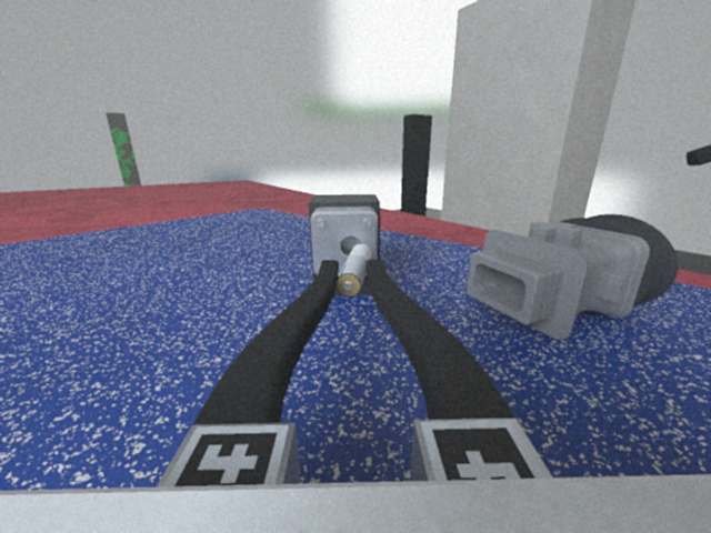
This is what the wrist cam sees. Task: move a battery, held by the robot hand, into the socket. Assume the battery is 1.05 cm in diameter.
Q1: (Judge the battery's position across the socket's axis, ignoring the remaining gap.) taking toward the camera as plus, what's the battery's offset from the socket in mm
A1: -3.8 mm

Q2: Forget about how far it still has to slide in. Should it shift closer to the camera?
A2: Yes

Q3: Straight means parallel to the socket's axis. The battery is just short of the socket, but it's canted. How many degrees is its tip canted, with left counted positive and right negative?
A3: -9°

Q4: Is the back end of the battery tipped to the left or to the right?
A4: left

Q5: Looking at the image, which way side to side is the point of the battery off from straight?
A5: Right

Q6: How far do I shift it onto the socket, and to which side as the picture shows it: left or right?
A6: 5.6 mm to the left
